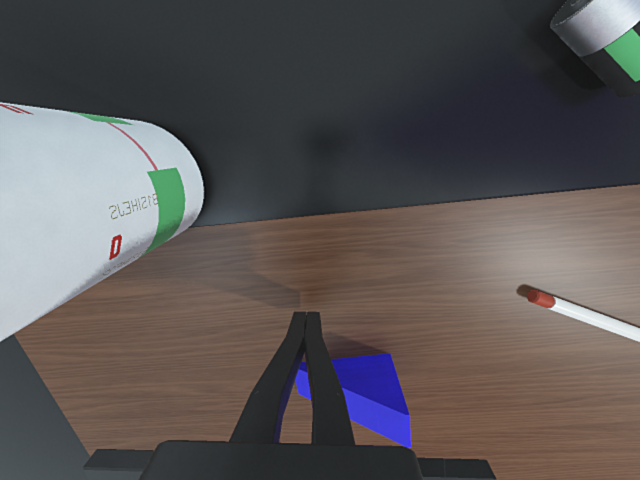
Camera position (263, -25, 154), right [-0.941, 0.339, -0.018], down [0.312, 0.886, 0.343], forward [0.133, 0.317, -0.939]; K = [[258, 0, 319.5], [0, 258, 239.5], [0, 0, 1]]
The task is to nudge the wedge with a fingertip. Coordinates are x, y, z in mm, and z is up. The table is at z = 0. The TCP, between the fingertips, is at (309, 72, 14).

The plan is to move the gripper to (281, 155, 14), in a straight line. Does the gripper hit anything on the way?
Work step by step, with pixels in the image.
Path of the gripper's tip: (306, 320) to (382, 398)
Height above the table: 14 mm to 14 mm
After 48 mm, a finger hits the wedge at (369, 399).
Answer: Yes
